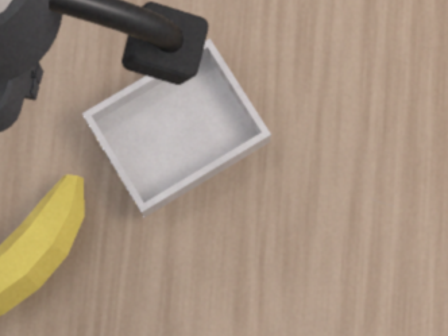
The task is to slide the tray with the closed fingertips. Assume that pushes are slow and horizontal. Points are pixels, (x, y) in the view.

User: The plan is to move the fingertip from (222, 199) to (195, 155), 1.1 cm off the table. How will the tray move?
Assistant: It slides along with almost no turn.
